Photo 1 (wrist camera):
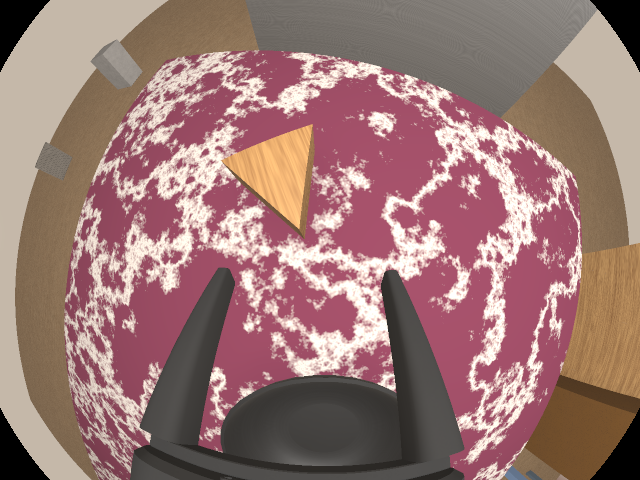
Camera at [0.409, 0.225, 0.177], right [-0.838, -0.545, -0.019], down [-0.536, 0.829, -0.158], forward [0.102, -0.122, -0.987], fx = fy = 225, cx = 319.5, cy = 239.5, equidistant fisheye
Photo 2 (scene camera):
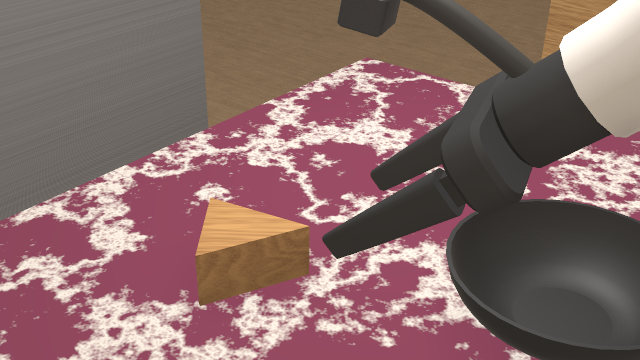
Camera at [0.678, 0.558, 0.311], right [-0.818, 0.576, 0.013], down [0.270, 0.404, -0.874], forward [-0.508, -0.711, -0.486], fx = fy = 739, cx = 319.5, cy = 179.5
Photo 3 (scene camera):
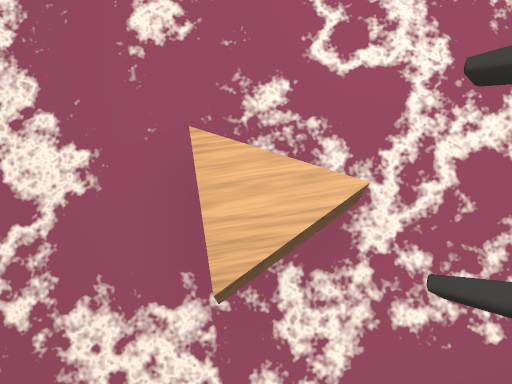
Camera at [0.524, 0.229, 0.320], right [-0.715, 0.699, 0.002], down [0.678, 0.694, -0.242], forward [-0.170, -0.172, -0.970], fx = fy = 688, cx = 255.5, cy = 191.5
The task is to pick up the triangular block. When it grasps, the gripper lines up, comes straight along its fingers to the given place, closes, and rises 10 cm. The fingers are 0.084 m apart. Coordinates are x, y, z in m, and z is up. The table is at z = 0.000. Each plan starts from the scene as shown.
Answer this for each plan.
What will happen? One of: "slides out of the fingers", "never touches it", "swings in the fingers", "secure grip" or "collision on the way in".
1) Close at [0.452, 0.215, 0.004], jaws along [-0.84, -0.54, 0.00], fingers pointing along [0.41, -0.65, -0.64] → collision on the way in
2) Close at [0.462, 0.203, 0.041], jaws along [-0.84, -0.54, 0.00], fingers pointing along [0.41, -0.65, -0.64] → slides out of the fingers
